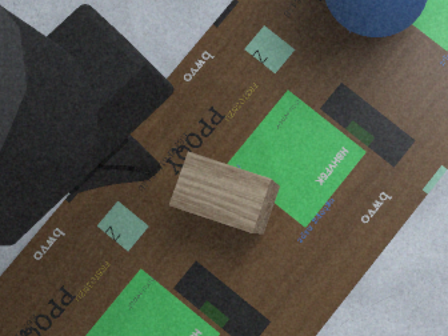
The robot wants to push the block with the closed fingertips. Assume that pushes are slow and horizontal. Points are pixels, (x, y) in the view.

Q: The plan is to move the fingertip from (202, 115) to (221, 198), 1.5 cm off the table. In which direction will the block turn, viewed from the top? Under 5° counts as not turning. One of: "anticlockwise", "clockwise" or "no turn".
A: anticlockwise
